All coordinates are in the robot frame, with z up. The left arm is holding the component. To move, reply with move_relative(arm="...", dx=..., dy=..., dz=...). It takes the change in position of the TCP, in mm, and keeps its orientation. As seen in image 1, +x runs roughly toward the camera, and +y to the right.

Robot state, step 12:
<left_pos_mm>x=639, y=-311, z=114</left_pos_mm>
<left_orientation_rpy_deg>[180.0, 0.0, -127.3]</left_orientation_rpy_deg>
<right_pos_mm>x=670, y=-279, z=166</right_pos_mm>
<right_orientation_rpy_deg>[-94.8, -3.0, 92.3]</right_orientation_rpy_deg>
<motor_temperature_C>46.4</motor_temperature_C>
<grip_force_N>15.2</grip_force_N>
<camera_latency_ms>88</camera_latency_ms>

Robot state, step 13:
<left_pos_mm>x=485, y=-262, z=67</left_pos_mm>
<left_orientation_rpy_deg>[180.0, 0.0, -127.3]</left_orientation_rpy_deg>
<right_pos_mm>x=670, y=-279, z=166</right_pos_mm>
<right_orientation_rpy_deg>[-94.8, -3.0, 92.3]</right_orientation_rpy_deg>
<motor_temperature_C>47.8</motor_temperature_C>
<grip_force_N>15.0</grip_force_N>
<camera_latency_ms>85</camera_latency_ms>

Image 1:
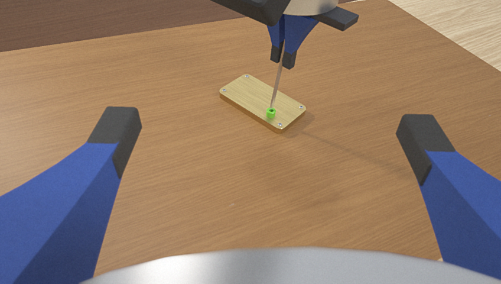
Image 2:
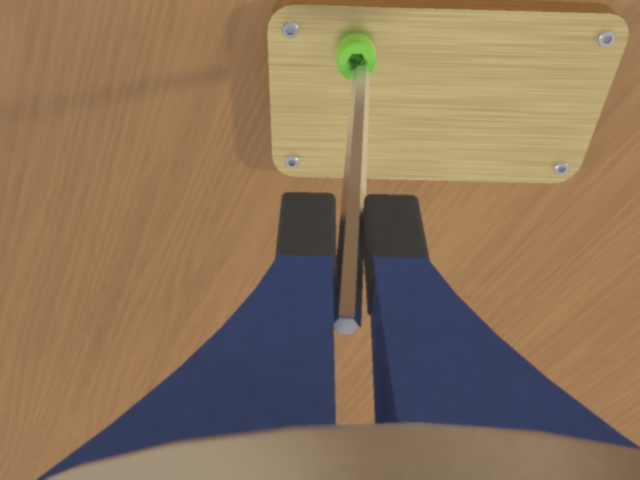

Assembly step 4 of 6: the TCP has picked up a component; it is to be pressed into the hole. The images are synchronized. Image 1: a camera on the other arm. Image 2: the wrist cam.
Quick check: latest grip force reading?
15.0 N
